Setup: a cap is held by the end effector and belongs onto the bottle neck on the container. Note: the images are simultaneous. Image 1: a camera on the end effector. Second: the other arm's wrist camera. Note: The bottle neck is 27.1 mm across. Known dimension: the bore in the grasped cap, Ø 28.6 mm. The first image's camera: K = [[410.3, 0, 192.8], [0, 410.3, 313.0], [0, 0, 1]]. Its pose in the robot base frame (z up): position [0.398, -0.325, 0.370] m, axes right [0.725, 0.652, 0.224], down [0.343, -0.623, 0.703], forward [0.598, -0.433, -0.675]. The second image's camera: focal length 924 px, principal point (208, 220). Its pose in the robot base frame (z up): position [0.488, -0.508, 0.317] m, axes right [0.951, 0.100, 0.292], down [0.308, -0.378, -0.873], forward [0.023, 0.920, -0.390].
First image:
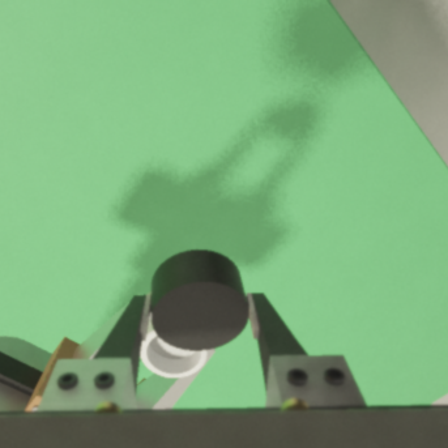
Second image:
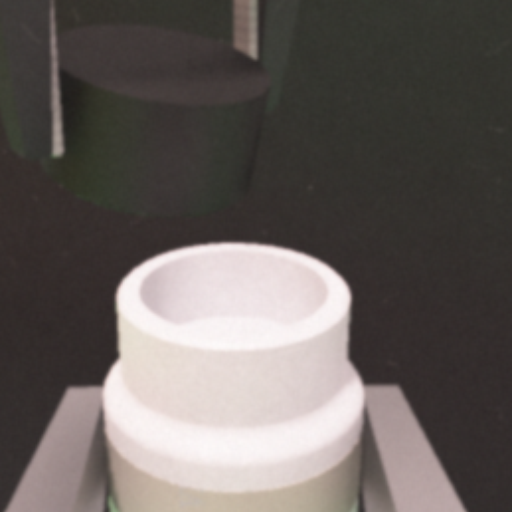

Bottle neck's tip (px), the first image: (173, 353)
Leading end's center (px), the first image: (196, 285)
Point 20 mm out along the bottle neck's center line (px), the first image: (171, 389)
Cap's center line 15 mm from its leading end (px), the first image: (200, 316)
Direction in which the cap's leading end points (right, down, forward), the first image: [-0.08, -0.71, 0.71]
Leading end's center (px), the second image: (146, 166)
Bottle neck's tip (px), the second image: (233, 287)
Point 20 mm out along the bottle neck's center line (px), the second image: (233, 122)
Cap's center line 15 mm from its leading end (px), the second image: (160, 70)
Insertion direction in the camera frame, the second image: [0.01, 0.93, 0.37]
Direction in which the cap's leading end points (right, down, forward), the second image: [-0.16, 0.87, 0.47]
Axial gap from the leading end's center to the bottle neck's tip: 4 mm
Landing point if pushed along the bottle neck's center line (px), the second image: (147, 193)
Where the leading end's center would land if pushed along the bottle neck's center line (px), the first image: (196, 279)

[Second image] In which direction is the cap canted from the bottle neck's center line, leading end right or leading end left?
Left

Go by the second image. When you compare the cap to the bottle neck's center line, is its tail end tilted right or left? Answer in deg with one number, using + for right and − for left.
10

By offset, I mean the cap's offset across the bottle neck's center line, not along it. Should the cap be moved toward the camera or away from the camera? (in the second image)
toward the camera

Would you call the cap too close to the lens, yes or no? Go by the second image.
No

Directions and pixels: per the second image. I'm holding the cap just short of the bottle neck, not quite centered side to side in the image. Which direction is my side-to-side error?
Leftward.

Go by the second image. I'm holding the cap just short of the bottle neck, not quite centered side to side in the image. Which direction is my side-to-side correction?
Rightward.

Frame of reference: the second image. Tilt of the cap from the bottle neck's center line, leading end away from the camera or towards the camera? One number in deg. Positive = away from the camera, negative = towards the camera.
7

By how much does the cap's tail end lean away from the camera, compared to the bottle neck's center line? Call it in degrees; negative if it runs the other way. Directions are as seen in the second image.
-7

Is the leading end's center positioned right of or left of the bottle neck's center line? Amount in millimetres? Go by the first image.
Right, 8 mm
